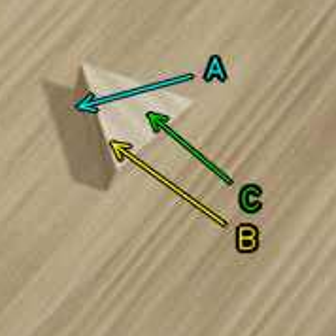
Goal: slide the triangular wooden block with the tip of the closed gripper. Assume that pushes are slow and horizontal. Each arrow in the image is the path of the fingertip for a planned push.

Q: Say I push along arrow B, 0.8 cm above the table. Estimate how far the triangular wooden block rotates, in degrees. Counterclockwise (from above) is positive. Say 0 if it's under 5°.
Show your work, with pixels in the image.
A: The push goes from [224, 224] to [112, 143].
In the image, it goes mostly left.
The center of mass is at [125, 123]. Projected to the push's height, it's at [123, 127].
The push's line passes below the center of mass.
Pushing left, below the center of mass, turns it clockwise.
Answer: -24
